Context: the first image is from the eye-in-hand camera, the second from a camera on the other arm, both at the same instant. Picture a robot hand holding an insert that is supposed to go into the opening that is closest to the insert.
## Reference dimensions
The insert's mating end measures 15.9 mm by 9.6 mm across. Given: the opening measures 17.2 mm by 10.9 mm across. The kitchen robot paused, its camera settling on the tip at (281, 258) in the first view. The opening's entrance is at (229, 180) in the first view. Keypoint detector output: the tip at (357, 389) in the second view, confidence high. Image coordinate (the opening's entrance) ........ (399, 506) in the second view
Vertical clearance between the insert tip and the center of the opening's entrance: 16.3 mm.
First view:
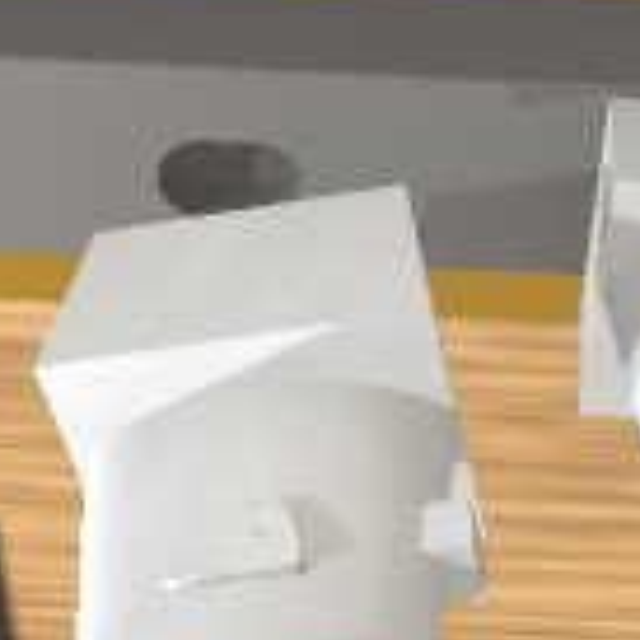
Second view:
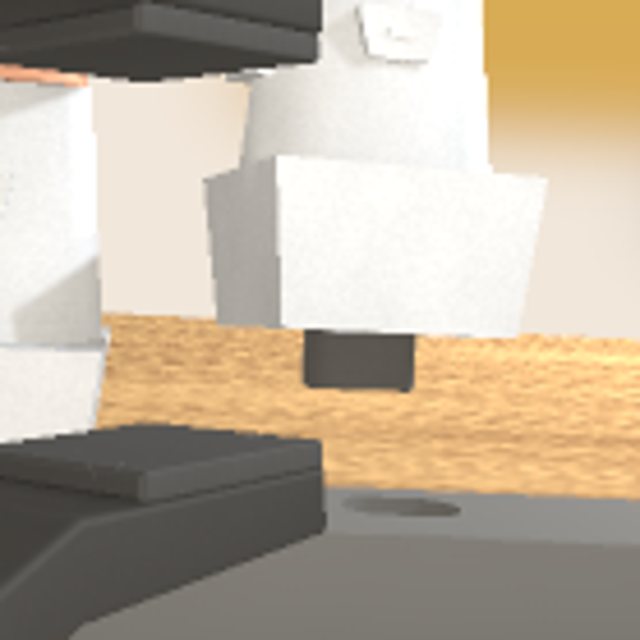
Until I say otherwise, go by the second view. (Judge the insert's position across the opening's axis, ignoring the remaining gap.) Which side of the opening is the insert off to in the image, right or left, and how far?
Left, 7 mm
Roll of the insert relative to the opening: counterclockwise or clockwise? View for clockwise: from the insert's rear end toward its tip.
Counterclockwise
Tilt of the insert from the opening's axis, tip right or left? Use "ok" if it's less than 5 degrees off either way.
ok
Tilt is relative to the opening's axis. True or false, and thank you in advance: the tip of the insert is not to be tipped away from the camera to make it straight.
False
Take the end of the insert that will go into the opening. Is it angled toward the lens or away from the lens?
Toward the lens
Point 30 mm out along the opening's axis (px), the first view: (212, 334)
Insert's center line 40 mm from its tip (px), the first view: (264, 540)
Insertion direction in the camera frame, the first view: [-0.04, -0.49, 0.87]
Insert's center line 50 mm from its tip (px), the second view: (372, 33)
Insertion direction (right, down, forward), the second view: [-0.05, 1.00, 0.05]
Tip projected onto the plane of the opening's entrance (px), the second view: (351, 505)
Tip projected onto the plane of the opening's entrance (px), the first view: (286, 180)
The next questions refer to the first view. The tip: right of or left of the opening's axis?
Right
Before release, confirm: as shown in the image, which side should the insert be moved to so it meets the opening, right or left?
Left
